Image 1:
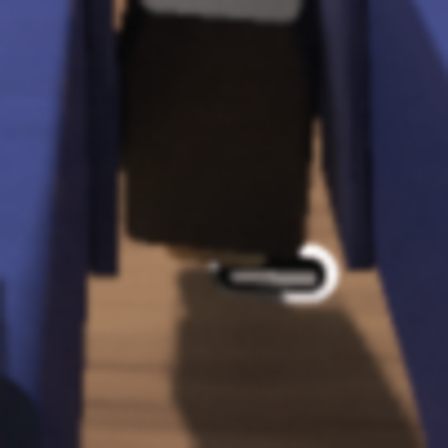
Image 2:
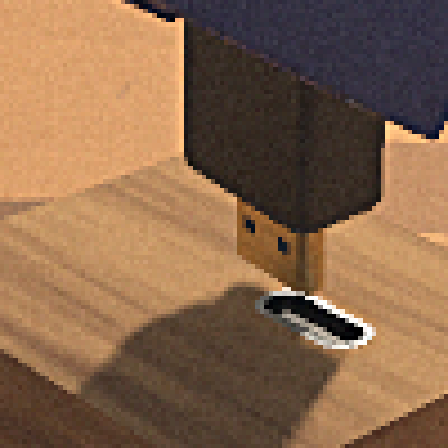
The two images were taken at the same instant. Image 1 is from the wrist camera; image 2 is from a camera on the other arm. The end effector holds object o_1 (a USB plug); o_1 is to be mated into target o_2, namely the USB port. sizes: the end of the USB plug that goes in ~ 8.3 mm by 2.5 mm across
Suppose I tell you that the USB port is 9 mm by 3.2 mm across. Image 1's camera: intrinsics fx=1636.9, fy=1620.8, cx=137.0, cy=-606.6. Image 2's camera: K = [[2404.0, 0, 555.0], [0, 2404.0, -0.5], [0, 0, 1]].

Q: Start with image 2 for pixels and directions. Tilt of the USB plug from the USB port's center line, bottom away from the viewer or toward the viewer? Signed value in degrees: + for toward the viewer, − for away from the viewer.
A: -4
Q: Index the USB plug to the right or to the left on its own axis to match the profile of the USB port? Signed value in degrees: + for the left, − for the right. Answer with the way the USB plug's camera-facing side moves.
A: -2
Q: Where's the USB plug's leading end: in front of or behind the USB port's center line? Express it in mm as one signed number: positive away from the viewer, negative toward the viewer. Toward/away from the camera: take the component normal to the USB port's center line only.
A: 3.9
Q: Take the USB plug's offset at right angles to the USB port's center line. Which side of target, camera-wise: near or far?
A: Far.
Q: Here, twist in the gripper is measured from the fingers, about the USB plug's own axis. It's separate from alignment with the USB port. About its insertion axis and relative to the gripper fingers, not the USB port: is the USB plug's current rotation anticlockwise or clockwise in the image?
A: clockwise
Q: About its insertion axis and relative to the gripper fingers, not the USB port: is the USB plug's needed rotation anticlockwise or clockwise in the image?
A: anticlockwise
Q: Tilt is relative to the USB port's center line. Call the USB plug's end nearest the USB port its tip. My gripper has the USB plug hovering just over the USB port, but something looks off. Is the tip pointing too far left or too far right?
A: Too far left.
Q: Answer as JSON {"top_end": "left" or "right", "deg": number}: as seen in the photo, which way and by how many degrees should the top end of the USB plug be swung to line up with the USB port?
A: {"top_end": "left", "deg": 2}
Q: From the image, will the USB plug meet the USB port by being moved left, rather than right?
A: No
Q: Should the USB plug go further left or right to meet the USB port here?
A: right
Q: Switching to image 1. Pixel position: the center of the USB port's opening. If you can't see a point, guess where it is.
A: (272,272)
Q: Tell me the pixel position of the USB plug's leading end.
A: (215,250)
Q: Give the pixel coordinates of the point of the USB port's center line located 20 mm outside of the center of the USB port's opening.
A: (260,133)
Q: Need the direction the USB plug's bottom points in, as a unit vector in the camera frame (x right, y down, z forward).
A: [0.02, 0.81, 0.58]
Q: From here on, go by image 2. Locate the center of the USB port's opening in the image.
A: (314,319)
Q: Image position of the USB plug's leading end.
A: (279,270)
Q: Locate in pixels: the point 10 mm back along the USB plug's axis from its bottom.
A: (282,146)
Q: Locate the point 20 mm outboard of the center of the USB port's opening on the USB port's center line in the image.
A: (310,54)
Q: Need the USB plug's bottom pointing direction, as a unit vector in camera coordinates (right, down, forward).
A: [-0.07, 0.90, 0.42]
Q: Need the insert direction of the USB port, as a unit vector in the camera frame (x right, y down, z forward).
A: [-0.02, 0.93, 0.36]
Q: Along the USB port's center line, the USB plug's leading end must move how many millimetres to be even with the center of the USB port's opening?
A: 1.9 mm
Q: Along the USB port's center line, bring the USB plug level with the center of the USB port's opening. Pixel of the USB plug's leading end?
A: (280,293)
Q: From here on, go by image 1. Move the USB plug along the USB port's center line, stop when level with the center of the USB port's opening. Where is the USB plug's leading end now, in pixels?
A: (217,261)
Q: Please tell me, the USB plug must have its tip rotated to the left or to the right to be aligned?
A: To the right.
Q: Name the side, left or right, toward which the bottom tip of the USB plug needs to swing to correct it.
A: right
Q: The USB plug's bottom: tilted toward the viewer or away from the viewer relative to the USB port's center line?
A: Away
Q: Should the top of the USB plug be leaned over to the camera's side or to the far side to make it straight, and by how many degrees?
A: To the far side, 2 degrees.
